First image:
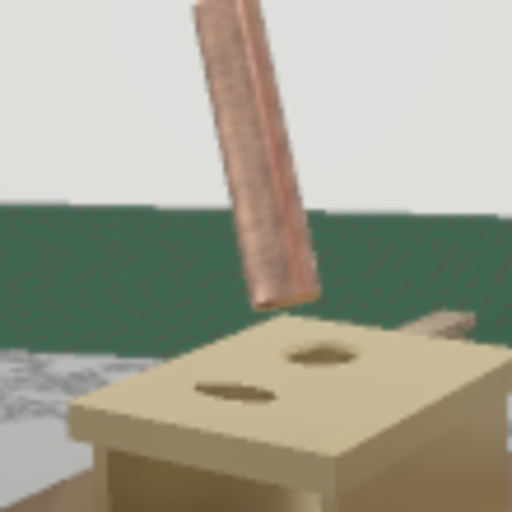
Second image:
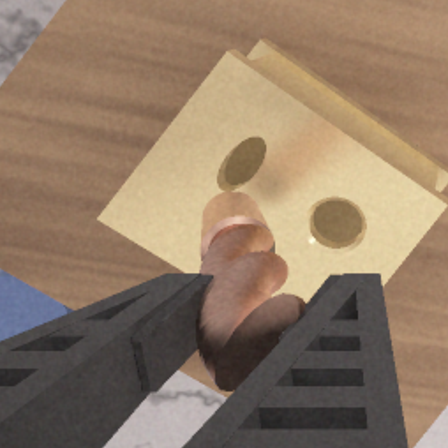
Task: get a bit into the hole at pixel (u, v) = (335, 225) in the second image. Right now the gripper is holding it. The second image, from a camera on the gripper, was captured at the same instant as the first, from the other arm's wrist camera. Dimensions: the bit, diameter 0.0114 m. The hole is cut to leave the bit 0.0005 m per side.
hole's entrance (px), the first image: x=321, y=353
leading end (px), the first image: x=287, y=305
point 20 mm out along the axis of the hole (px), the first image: x=319, y=237
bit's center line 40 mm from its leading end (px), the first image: x=237, y=62
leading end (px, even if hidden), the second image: x=231, y=216
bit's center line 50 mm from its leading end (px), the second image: x=238, y=249
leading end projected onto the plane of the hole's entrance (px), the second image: x=248, y=199
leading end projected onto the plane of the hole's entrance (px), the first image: x=289, y=388
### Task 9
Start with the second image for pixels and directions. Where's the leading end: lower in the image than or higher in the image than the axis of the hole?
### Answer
higher
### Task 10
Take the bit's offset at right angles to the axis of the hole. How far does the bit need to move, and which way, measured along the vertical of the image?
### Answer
8 mm toward the bottom
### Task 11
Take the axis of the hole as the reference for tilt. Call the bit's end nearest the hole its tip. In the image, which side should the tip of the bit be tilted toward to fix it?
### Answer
Right
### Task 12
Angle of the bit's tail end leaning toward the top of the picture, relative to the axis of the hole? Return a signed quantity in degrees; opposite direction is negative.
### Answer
9
